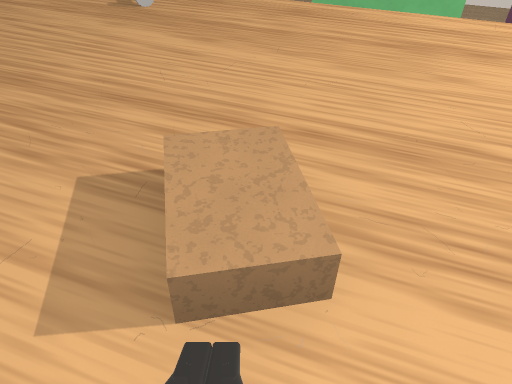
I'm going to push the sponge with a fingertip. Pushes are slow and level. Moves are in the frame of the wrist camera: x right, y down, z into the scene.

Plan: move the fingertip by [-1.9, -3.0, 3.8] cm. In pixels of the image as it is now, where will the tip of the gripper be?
[174, 245]

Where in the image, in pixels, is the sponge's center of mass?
[236, 206]

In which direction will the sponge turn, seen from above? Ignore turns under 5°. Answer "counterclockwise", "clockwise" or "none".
clockwise
